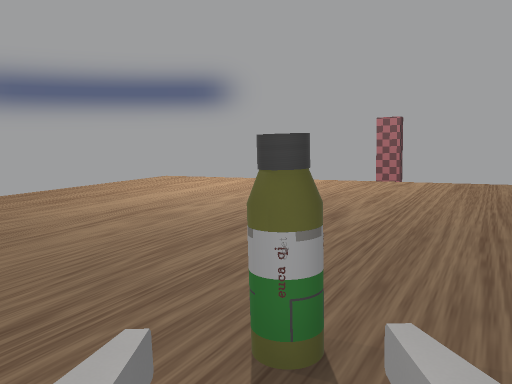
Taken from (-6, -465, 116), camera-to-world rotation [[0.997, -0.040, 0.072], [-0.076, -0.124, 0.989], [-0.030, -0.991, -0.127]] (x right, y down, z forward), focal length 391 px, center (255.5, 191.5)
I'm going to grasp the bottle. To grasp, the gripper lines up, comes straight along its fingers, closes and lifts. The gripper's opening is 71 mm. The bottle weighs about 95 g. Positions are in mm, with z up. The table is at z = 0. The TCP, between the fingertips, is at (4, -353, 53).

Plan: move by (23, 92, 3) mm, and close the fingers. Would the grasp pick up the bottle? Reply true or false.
true

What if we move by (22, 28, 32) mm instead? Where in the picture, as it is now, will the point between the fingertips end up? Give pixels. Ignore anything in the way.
(316, 224)

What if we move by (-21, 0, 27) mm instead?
(194, 266)

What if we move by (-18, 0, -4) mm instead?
(209, 366)

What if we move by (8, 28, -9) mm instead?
(280, 332)
